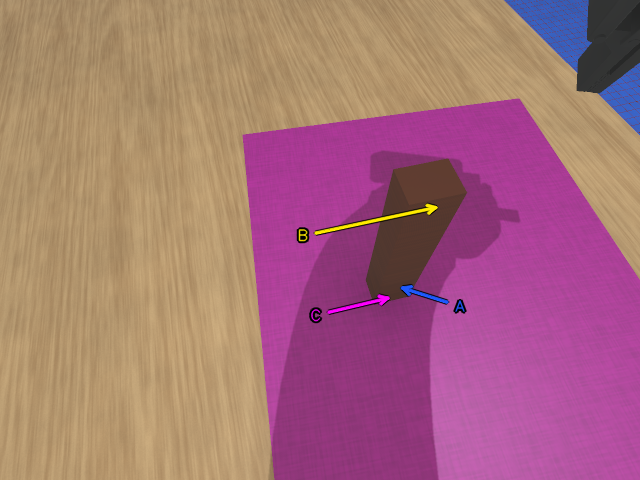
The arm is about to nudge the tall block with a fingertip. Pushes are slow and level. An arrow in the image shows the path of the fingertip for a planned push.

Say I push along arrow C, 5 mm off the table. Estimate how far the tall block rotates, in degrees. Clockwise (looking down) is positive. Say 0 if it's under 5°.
-40
